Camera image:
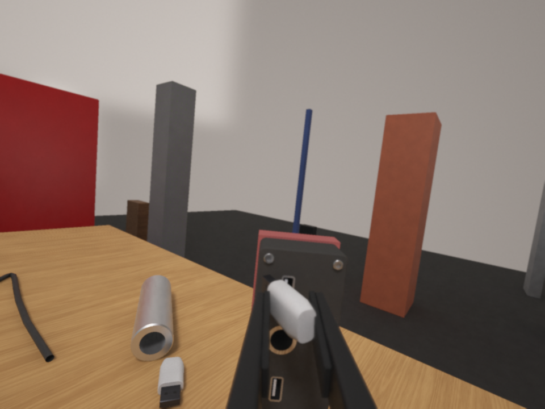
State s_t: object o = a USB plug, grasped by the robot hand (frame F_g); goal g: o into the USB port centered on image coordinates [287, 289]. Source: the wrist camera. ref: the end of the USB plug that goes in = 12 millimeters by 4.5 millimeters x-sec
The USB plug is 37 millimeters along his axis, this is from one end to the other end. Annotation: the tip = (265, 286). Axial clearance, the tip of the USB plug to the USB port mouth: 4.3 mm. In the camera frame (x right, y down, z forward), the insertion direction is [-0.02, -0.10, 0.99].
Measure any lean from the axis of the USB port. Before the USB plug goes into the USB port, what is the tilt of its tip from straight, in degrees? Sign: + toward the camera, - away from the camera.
+5°
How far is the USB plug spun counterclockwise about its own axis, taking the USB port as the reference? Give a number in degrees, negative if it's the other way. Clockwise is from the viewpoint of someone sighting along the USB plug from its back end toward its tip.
6
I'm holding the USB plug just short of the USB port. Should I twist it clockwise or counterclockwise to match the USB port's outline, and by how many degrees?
Clockwise, 6 degrees.
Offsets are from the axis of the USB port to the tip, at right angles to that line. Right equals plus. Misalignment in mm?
-11 mm
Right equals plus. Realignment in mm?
11 mm
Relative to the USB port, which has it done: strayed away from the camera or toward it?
toward
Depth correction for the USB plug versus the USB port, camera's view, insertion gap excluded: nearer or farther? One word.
farther
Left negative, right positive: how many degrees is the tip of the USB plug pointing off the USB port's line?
-24°
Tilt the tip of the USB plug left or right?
Right
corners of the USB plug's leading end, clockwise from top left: (261, 275), (269, 274), (269, 296), (261, 298)
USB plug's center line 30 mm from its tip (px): (296, 316)
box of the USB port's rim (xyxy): [281, 277, 293, 301]
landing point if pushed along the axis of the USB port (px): (265, 283)
